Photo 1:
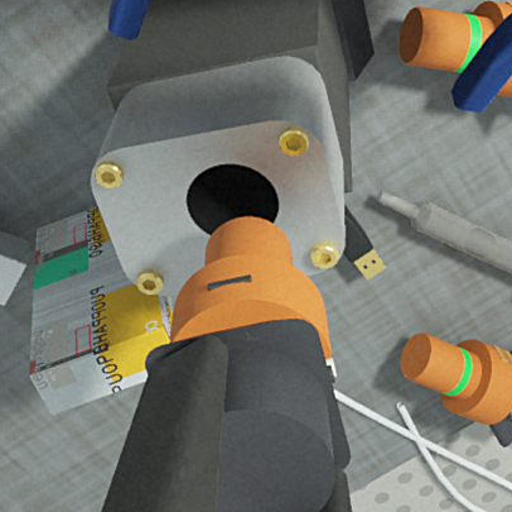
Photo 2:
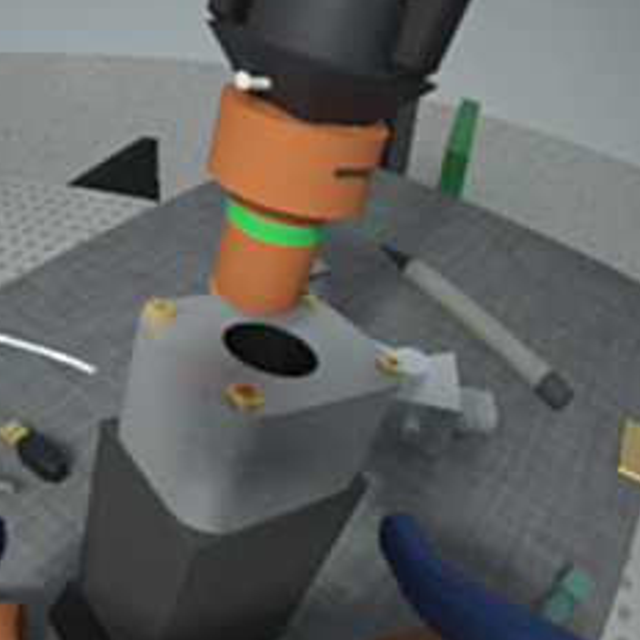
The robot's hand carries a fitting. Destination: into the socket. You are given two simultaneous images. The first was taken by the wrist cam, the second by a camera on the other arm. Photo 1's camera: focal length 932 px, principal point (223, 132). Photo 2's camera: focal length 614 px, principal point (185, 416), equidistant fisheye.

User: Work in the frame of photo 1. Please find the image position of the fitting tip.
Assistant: (248, 252)
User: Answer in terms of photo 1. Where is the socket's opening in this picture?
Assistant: (232, 203)
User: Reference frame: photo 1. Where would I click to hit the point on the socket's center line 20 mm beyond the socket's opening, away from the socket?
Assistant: (223, 259)
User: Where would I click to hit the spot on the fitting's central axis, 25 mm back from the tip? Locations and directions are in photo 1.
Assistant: (249, 322)
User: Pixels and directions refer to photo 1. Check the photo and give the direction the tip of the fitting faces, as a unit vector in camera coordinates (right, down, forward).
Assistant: [0.02, -0.41, 0.91]
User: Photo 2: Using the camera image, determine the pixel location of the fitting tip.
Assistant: (256, 289)
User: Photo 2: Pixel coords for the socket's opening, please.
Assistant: (271, 348)
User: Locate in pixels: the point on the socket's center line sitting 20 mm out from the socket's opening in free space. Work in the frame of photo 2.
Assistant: (300, 261)
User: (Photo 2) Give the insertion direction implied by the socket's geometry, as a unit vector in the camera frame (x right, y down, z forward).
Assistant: [-0.21, 0.77, 0.60]
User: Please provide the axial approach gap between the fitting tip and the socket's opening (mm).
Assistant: 10.6 mm
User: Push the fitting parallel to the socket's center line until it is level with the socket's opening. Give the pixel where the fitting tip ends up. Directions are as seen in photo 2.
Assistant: (242, 334)
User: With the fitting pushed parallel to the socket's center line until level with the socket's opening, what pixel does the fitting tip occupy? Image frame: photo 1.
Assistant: (252, 223)
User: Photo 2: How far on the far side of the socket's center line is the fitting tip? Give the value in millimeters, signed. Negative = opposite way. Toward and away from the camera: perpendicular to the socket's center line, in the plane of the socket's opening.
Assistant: 2.1
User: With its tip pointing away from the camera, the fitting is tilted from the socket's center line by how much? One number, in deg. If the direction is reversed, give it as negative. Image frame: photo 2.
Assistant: 7
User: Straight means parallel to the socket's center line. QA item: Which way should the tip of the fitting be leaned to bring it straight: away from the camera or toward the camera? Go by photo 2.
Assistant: The tip should be leaned 7° toward the camera.
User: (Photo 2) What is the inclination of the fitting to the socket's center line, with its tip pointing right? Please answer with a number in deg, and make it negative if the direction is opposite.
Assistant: 1
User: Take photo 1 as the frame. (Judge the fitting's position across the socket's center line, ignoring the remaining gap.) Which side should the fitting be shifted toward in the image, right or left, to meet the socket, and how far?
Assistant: Left, 4.9 mm
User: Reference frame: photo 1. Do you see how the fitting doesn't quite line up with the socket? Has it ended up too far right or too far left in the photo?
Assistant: It's ended up too far right.
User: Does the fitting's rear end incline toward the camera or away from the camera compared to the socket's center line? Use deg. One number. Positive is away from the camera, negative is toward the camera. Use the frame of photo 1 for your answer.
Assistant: -6
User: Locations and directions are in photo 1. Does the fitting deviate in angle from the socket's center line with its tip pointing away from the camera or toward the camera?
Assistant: away
